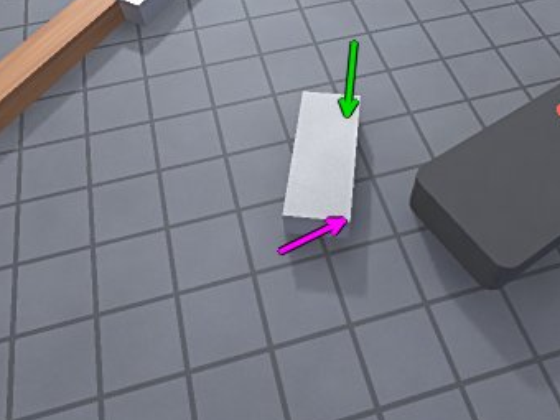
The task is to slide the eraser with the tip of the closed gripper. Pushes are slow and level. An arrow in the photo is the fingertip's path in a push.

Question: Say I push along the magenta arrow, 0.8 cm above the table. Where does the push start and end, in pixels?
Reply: From [281, 251] to [342, 220]

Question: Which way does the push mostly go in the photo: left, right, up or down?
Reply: right

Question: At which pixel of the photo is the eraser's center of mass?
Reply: [324, 160]

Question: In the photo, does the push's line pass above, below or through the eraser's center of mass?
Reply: Below it

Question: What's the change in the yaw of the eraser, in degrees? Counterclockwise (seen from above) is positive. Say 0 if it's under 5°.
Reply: 14
